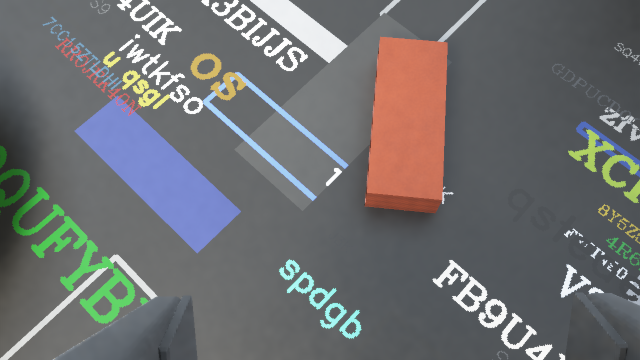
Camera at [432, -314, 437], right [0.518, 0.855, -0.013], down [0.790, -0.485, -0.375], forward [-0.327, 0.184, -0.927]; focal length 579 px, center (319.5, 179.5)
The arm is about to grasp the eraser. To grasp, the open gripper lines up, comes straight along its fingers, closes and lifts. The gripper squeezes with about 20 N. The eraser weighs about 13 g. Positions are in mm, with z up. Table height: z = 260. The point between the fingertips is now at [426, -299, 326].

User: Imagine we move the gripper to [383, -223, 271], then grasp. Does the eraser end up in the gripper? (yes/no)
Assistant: no
